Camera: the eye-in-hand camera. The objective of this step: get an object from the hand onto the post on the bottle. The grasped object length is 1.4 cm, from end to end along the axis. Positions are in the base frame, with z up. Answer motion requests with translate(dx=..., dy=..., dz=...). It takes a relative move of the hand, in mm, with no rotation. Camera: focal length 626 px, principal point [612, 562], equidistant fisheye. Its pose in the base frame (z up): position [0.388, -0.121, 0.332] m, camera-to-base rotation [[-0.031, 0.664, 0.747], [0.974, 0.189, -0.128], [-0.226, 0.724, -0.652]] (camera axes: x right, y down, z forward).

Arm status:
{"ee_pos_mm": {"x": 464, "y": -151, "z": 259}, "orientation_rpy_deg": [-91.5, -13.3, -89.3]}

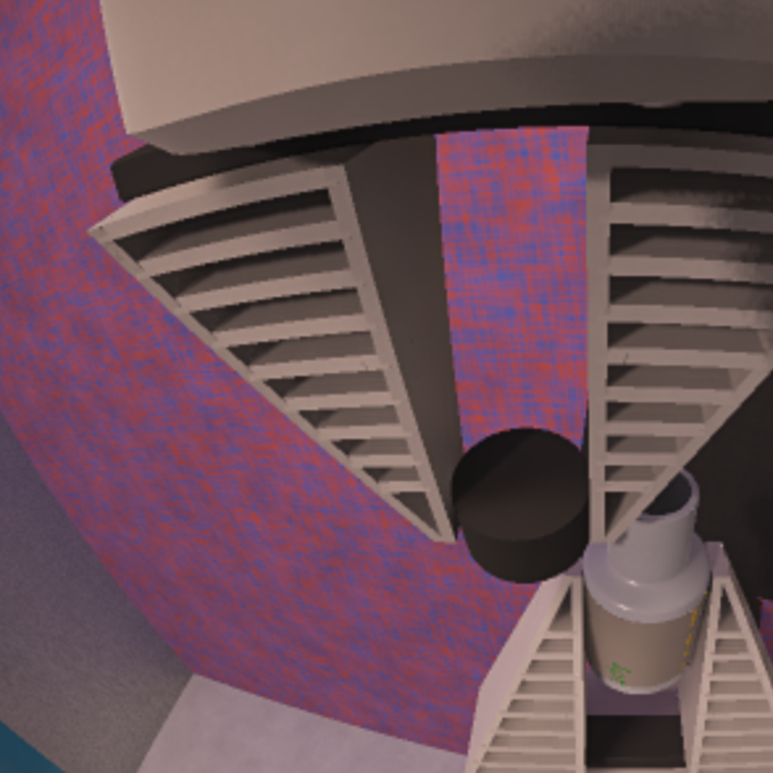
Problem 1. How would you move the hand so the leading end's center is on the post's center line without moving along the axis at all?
translate(dx=-1, dy=20, dz=-17)

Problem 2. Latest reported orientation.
[-91.5, -13.3, -89.3]
